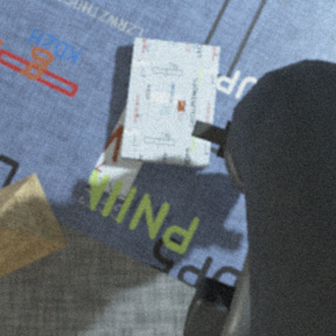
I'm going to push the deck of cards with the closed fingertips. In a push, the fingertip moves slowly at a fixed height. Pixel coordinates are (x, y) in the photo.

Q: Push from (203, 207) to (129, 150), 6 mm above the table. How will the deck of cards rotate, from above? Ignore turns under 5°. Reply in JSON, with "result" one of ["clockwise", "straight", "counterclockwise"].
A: {"result": "clockwise"}

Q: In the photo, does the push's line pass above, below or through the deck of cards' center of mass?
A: Below it

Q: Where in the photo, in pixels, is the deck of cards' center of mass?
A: (170, 103)

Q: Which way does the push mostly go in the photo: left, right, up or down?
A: left
